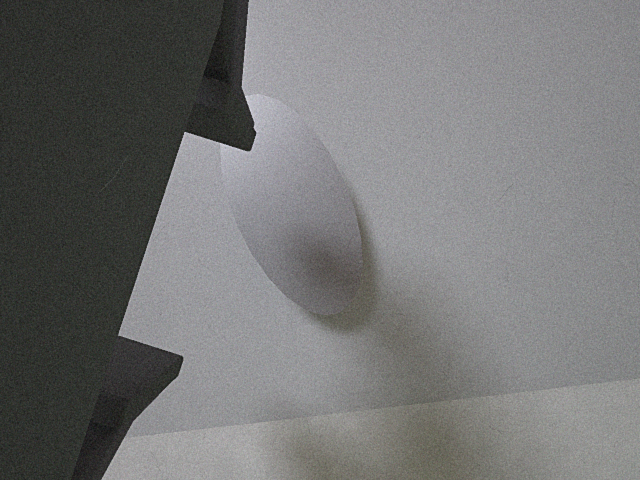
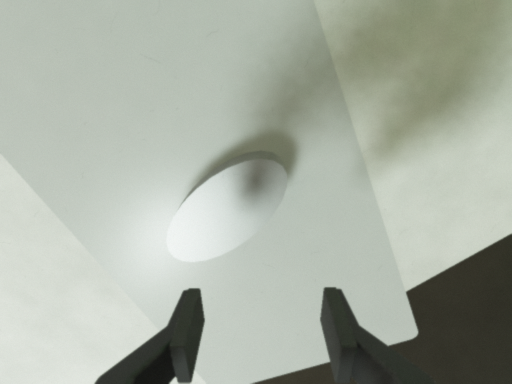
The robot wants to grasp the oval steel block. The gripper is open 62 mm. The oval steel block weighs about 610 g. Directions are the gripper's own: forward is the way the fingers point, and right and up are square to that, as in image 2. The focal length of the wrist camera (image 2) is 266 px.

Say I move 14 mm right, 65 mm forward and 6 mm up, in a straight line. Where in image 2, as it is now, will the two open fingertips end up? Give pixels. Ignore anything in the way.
(238, 227) and (322, 226)

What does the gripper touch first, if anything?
The oval steel block

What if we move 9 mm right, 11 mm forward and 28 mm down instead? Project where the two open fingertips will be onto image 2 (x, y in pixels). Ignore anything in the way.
(225, 324) and (327, 323)

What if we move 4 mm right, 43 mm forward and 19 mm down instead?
(223, 274) and (312, 273)
